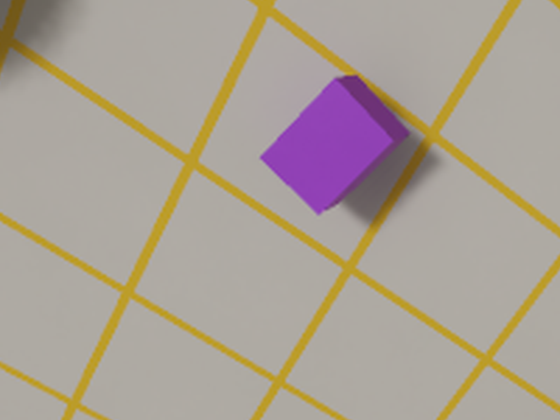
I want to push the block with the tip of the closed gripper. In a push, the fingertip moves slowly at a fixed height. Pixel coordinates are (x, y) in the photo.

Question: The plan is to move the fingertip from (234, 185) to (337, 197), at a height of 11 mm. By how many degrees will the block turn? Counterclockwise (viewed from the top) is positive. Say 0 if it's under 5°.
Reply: 21
